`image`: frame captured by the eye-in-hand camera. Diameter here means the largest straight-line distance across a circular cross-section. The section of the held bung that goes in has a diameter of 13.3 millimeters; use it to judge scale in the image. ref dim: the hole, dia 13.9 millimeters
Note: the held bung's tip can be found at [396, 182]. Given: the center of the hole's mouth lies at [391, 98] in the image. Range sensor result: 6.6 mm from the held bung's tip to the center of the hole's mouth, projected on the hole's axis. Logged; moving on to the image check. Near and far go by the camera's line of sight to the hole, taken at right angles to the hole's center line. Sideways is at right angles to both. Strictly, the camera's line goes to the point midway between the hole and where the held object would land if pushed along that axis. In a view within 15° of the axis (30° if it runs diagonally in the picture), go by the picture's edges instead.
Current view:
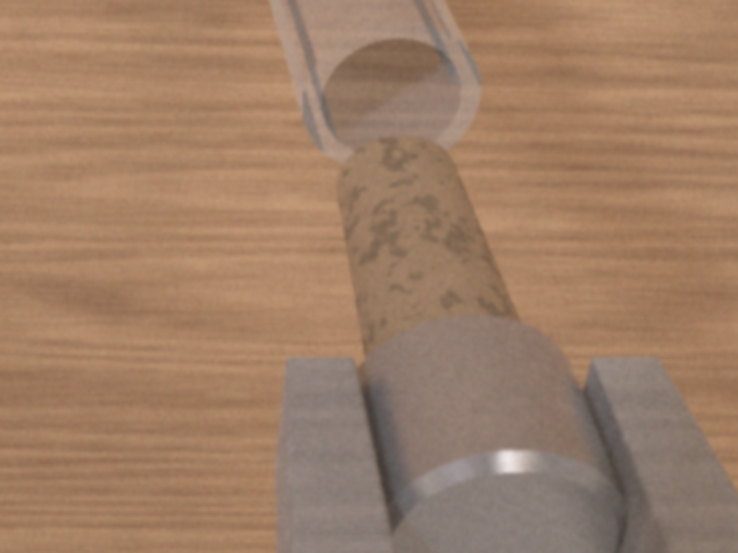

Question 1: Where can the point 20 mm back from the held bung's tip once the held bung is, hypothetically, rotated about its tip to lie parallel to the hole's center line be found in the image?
[446, 321]
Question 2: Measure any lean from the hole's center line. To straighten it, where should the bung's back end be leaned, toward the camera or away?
It should be leaned toward the camera.
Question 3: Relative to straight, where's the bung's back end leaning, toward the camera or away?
It's leaning away from the camera.
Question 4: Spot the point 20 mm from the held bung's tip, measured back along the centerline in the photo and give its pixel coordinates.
[439, 332]
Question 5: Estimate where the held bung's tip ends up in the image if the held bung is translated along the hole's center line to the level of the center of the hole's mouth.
[382, 144]
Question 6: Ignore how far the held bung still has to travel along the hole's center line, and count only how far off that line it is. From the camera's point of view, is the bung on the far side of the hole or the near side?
The far side
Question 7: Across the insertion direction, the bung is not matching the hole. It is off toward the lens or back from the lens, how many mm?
Back from the lens, 4.9 mm.
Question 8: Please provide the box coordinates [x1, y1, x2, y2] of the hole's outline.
[321, 38, 461, 156]
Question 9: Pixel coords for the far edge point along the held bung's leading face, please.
[412, 224]
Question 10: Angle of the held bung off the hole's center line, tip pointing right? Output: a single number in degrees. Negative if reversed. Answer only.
3
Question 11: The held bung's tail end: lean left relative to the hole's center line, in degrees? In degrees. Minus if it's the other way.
3
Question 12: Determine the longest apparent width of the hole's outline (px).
142
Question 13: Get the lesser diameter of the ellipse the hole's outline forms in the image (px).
115
